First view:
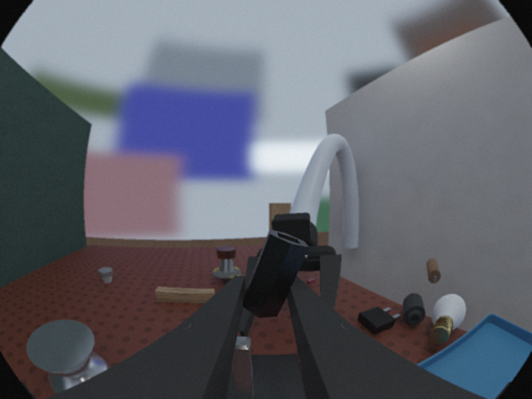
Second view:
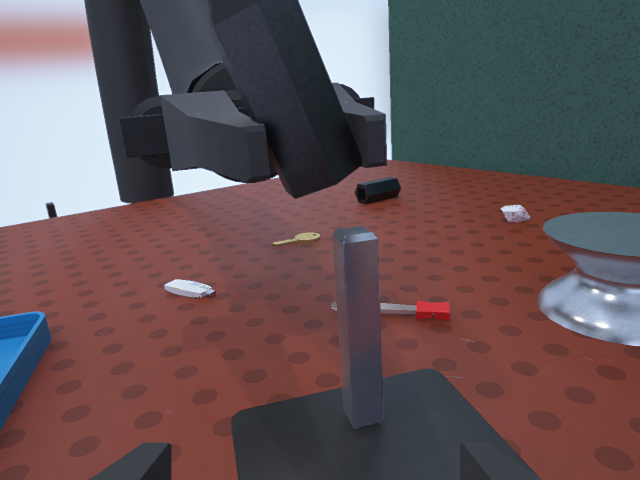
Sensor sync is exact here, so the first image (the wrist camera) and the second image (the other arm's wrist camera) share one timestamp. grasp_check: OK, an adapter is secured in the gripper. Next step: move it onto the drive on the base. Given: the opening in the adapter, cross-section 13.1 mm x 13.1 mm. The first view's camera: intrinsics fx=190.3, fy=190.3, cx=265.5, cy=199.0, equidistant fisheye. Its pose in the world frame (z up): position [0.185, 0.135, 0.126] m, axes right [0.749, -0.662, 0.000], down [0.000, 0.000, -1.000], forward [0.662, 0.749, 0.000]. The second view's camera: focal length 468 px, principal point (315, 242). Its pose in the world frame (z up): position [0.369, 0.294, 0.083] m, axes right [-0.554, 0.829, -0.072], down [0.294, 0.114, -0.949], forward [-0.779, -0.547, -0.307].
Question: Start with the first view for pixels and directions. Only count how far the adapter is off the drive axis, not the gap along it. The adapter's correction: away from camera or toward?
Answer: Toward the camera.

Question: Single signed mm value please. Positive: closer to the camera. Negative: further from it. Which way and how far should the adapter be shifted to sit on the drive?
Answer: 10

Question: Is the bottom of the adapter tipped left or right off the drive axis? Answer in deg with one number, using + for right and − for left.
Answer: -20

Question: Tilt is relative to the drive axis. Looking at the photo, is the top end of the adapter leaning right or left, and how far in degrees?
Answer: Right, 20°

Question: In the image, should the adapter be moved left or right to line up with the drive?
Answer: Left

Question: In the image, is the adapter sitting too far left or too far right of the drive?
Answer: Right

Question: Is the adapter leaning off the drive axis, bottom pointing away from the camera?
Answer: Yes

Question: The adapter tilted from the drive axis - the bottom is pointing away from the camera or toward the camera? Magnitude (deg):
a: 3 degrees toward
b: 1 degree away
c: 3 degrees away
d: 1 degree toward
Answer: c

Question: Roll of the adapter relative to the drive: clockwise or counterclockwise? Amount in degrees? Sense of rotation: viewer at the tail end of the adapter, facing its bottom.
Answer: 0 degrees

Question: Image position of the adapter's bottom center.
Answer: (259, 306)

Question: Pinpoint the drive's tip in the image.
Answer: (239, 340)

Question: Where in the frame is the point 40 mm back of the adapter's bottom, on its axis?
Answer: (282, 251)

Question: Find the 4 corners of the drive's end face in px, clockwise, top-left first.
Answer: (232, 335), (248, 336), (247, 346), (230, 345)

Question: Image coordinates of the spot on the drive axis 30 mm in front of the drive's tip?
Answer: (236, 303)

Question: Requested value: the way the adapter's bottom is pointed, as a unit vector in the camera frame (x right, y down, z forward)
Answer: [-0.34, 0.94, 0.02]

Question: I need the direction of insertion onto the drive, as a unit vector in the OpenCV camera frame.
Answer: [0.00, 1.00, 0.00]

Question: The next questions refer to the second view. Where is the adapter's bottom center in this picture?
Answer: (324, 178)

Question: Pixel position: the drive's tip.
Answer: (354, 230)

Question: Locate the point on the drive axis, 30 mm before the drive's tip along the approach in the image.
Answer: (350, 141)

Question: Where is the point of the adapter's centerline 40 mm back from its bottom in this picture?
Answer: (265, 45)

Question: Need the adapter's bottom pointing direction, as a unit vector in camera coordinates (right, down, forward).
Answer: [0.40, 0.85, 0.34]

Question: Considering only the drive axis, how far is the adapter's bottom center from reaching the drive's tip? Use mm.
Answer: 21 mm

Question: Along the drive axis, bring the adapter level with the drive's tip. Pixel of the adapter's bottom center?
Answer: (328, 245)

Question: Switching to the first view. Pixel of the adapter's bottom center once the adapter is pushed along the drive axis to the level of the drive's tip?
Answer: (260, 330)
